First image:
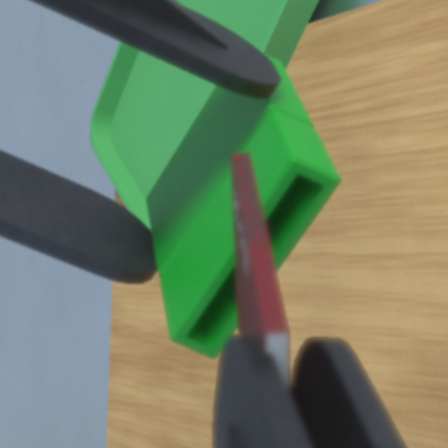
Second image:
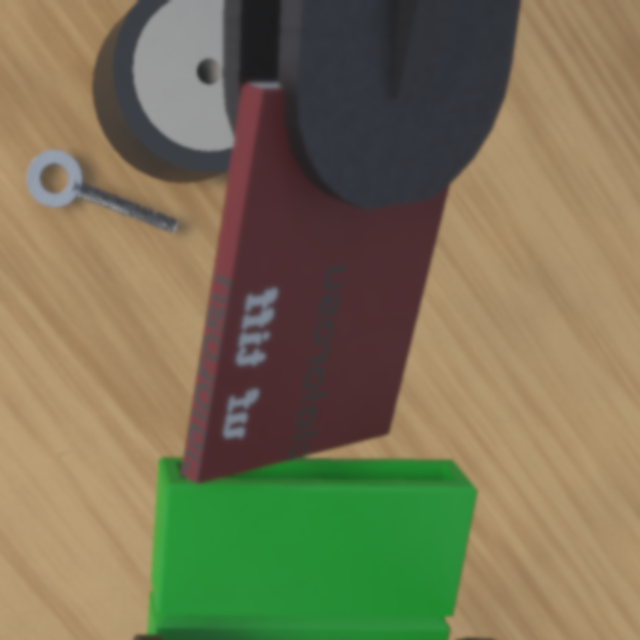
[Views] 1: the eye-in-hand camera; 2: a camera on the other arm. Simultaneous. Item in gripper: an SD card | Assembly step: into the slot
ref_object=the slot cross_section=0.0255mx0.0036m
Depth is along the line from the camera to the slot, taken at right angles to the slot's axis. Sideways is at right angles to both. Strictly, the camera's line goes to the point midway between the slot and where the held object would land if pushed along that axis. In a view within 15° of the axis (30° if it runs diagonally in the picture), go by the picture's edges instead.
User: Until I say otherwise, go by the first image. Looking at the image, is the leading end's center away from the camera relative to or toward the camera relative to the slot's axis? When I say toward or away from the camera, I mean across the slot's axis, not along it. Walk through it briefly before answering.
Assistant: The first image: leading end at (243, 243), slot at (252, 264)
The second image: leading end at (290, 454), slot at (314, 471)
Let g be the gap along the axis, d the offset away from the first image's camera, and s the offset to the right in the first image
s ≈ -0.3 mm
In the first image it looks -2.6 mm out along the axis: 0.54 g + 0.84 d = -2.6
In the second image it looks 1.1 mm out along the axis: 0.91 g + 0.37 d + 0.2 s = 1.1
Solving: g = 3.4 mm, d = -5.3 mm
Answer: Toward
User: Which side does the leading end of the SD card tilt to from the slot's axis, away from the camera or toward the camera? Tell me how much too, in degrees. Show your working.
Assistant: Leading end at (243, 243)
10 mm back along its center line: (252, 294)
If it were straight, that would be at (257, 290)
The difference has a component of 3.0 px away from the camera
At about 7.88 px/mm, that's 3.0 / 7.88 = 0.4 mm
Its rear end leans asin(0.4 / 10) = 2° that way, so its leading end points toward the camera
Answer: Toward, 2°
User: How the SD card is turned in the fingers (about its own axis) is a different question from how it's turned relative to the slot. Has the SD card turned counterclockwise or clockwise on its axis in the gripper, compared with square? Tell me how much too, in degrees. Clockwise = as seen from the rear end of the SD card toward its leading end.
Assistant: Counterclockwise, 9°
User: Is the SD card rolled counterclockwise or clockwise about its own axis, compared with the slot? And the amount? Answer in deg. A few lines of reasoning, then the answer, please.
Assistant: Across its leading end, its midline runs from (233, 243) to (252, 242)
Matched to the slot, that would run from (235, 239) to (251, 246)
So it's rolled about 33° counterclockwise
Answer: Counterclockwise, 33°
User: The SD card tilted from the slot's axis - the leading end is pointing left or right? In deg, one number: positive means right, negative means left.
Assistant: 4
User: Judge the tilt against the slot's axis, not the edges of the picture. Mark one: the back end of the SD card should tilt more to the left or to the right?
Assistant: right
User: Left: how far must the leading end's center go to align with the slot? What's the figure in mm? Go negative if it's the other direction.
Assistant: -0.3
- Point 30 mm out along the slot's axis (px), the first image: (303, 427)
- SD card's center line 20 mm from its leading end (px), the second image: (335, 235)
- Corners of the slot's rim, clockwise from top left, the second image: (175, 461), (444, 463), (457, 480), (180, 478)
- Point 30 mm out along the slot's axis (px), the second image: (356, 145)
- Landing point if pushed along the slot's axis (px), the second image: (285, 490)
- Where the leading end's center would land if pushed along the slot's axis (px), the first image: (238, 227)
